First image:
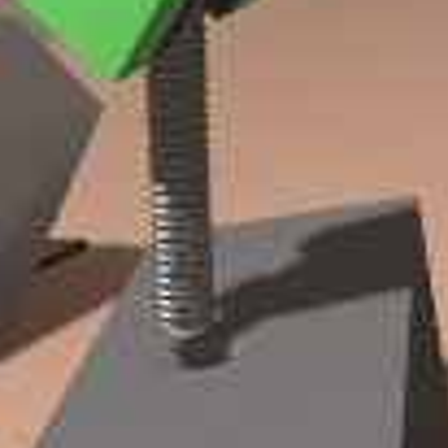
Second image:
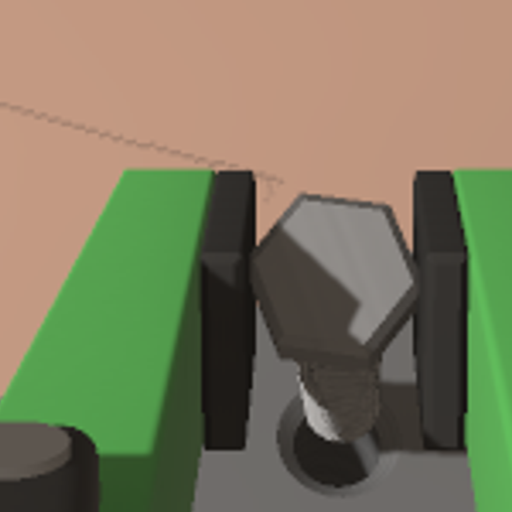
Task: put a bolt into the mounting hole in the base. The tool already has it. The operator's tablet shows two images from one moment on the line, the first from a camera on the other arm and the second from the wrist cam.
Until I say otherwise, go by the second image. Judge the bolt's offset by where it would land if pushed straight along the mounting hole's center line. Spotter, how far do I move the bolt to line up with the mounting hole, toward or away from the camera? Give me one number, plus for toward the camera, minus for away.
+1.4 mm
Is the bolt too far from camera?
Yes
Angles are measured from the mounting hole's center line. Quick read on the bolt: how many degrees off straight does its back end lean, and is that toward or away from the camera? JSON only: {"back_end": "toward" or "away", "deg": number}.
{"back_end": "toward", "deg": 15}
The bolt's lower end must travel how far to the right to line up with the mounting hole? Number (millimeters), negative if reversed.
0.3
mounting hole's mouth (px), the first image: (203, 353)
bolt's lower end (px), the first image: (185, 325)
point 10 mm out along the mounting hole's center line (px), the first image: (184, 257)
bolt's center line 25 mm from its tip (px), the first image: (176, 88)
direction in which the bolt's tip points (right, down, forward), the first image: [0.05, 0.87, 0.50]
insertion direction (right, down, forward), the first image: [0.19, 0.94, 0.29]
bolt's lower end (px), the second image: (342, 406)
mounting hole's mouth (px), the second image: (339, 438)
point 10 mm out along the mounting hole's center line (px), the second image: (351, 384)
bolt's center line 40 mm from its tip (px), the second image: (334, 277)
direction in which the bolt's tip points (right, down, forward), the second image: [0.02, 0.31, 0.95]
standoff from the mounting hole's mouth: 2.9 mm
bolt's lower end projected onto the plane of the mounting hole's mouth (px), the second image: (338, 421)
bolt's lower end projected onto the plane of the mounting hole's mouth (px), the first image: (190, 353)
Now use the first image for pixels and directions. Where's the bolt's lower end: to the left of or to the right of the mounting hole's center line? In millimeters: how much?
left, 1.2 mm
